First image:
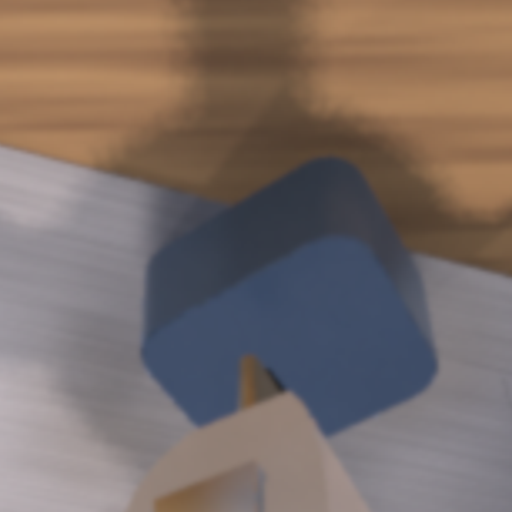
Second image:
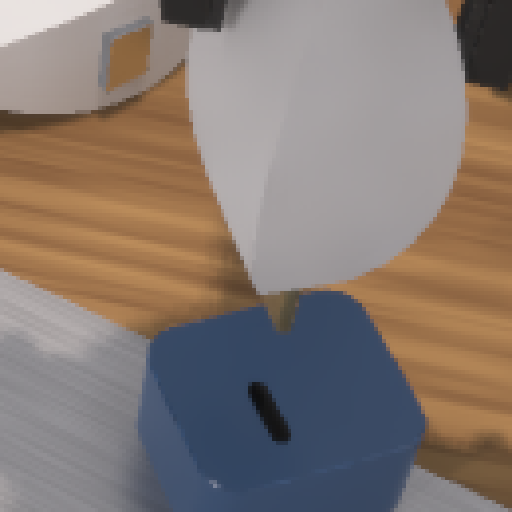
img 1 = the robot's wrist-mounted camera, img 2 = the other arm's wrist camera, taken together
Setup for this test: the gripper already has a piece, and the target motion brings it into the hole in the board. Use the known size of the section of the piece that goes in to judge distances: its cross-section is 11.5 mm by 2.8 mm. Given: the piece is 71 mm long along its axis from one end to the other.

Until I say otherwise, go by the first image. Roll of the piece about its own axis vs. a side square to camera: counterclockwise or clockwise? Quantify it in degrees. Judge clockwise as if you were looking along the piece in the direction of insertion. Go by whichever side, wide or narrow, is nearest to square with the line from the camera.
25° counterclockwise
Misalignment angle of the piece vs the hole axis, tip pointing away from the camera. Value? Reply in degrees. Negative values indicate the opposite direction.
0
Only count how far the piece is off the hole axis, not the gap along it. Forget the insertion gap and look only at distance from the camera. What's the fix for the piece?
Move it away from the camera.
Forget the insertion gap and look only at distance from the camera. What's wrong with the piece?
Too close to the camera.
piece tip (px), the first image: [263, 383]
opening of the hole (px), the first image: [277, 395]
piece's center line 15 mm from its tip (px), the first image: [266, 460]
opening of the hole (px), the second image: [269, 412]
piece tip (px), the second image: [273, 305]
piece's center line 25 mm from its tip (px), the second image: [299, 193]
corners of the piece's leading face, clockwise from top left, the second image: [254, 280], [270, 277], [293, 330], [277, 334]
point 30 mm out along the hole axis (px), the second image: [300, 286]
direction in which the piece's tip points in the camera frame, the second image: [-0.09, 0.64, 0.76]
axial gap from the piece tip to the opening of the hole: 11.0 mm
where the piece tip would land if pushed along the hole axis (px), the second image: [263, 349]
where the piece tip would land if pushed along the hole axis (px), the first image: [261, 331]
